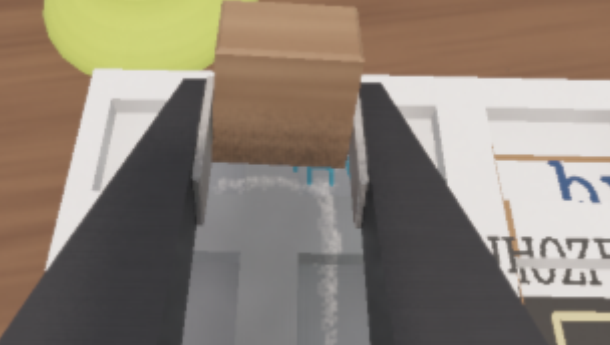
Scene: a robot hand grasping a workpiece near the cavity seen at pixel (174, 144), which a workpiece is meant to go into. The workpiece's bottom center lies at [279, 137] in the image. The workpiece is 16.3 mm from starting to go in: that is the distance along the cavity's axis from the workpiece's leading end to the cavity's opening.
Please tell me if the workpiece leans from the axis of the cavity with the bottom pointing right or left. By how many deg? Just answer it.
6° left
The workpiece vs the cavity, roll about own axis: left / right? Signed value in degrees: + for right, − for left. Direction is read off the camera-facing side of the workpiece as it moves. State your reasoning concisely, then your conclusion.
Across its bottom, its midline runs from [219, 134] to [338, 140]
Matched to the cavity, that would run from [219, 134] to [338, 140]
So it's rolled about 0°
So: 0
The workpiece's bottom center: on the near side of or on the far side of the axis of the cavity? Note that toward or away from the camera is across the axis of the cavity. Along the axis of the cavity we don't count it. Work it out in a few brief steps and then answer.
Bottom at [279, 137], cavity at [174, 144]
Gap along the axis ≈ 16.3 mm
Pushed straight in, it lands at [278, 171]
Its miss has a component of 43.9 px to the near side
Scale that way ≈ 4.38 px/mm
Offset = 43.9 / 4.38 = 10.0 mm
So: Near side
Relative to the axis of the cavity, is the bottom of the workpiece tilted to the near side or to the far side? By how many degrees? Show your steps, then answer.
Bottom at [279, 137]
20 mm back along its center line: [286, 63]
If it were straight, that would be at [279, 87]
The difference has a component of 25.6 px to the far side
At about 4.95 px/mm, that's 25.6 / 4.95 = 5.2 mm
Its top leans asin(5.2 / 20) = 15° that way, so its bottom points to the near side
So: 15° to the near side
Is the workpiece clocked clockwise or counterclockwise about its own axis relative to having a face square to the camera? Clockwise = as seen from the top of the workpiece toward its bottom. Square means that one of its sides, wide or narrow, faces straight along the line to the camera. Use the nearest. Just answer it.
Counterclockwise
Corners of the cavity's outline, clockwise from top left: [111, 98], [249, 101], [244, 194], [91, 191]
